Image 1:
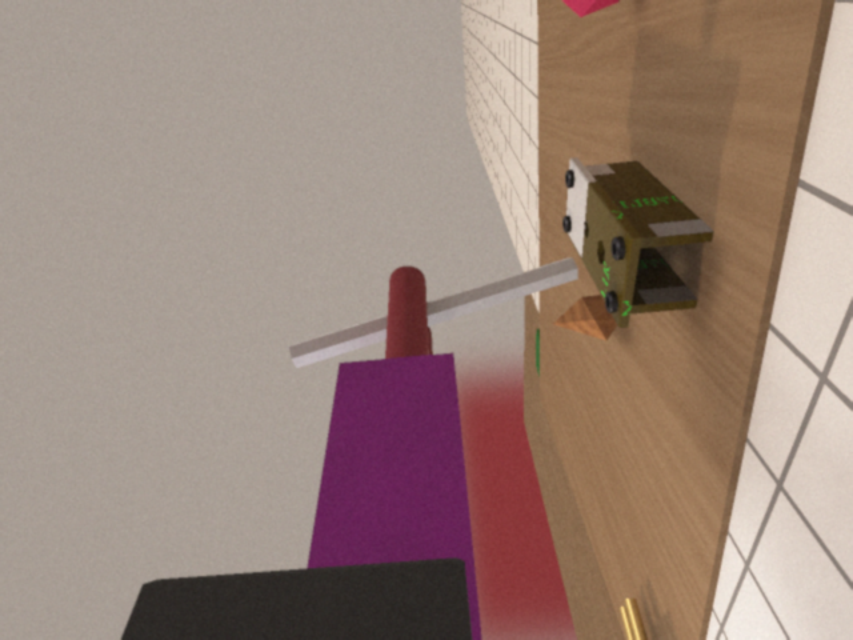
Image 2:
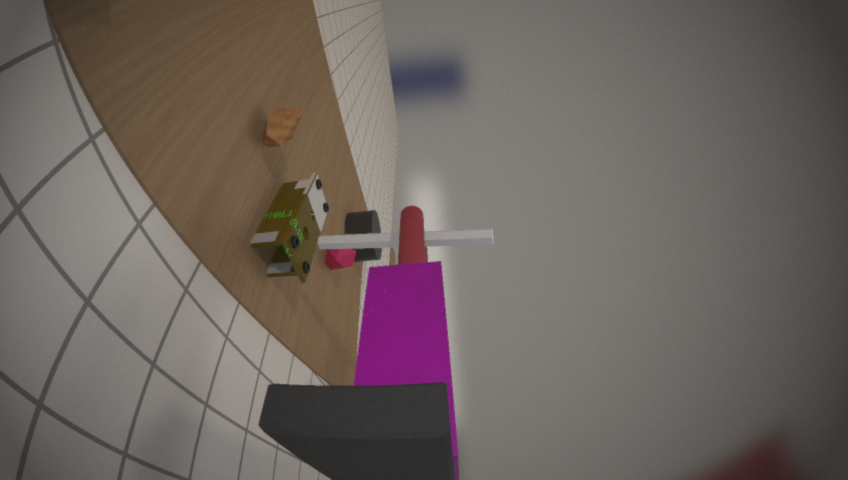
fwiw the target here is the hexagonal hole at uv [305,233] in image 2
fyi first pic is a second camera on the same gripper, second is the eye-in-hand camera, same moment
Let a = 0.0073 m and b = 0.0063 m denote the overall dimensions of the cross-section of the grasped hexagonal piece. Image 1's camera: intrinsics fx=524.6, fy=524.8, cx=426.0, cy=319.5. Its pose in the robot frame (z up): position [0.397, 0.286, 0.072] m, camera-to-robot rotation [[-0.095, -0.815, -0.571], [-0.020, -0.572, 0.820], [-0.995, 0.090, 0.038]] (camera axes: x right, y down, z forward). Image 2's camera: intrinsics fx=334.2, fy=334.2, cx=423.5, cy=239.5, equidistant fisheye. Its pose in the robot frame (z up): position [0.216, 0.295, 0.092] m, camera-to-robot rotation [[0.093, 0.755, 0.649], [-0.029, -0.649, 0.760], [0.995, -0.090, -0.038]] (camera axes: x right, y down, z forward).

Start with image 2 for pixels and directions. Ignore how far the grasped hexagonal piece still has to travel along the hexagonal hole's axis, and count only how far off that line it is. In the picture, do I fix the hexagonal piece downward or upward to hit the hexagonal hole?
Fix it upward in the picture.

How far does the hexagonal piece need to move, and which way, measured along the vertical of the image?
5 mm toward the top

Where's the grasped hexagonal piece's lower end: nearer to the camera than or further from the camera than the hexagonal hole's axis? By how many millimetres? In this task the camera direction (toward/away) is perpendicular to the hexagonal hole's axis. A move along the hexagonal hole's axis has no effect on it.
nearer, 6 mm

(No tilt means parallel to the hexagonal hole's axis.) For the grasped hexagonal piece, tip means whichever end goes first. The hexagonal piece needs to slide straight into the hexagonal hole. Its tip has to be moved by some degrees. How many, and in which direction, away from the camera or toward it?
14 degrees, toward the camera.

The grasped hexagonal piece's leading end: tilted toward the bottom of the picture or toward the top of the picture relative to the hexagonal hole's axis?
up

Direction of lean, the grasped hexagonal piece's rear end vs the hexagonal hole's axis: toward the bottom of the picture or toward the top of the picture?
down
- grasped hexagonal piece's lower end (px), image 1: (572, 268)
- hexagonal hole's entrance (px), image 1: (600, 252)
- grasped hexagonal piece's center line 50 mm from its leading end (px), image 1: (410, 319)
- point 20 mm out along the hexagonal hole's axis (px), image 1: (535, 258)
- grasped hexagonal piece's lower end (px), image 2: (321, 242)
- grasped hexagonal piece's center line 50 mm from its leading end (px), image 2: (415, 239)
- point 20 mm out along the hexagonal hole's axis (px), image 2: (341, 229)
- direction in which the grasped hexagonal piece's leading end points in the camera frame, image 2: [-0.96, 0.03, 0.27]
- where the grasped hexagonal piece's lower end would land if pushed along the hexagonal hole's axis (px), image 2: (302, 244)
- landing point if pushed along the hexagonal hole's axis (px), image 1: (609, 264)

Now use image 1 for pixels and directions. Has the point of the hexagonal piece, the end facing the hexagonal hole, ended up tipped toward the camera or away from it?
Away from it

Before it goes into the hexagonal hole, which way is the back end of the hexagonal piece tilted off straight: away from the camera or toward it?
The back end is tilted 8° toward the camera.
